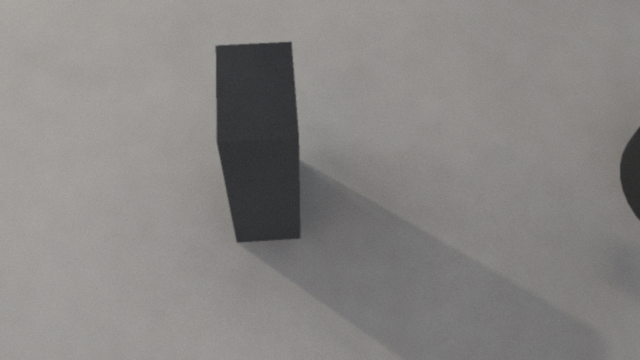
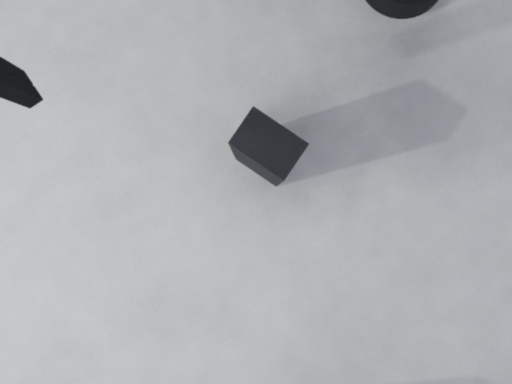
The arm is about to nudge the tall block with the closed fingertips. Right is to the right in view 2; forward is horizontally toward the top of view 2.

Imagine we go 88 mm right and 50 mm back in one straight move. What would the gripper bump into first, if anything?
Nothing
